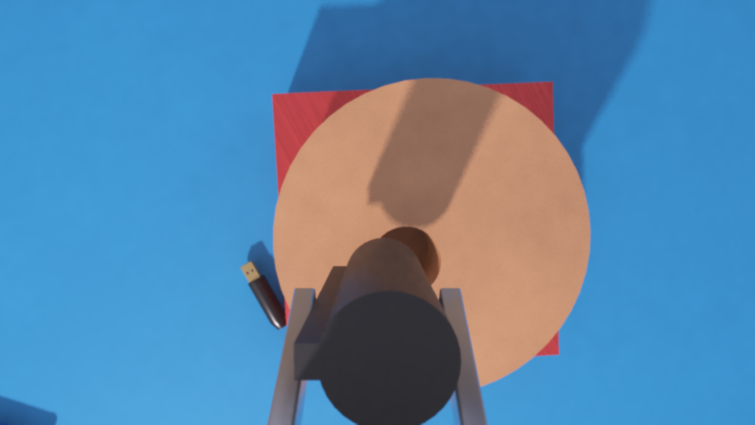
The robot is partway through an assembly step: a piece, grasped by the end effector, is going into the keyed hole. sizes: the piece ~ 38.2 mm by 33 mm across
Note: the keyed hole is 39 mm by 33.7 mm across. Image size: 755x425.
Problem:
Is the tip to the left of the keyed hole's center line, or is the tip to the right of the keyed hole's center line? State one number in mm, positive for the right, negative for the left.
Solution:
-12
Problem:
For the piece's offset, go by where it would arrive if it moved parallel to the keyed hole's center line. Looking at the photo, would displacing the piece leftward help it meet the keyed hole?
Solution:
No
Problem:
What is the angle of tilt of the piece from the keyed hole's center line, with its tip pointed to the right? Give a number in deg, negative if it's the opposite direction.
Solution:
2
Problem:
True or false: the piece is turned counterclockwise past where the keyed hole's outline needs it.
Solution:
False
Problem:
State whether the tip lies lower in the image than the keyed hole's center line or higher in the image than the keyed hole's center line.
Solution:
Lower
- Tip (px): (383, 275)
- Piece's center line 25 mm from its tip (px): (384, 288)
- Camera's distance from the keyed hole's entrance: 24.4 cm
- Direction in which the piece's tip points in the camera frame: [0.00, -0.07, 1.00]
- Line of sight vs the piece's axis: 11°
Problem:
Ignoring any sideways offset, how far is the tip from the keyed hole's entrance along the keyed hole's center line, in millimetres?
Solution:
Hard to tell when looking along the axis: about 8 to 33 mm. A side view would help.
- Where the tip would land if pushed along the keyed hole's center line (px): (381, 266)
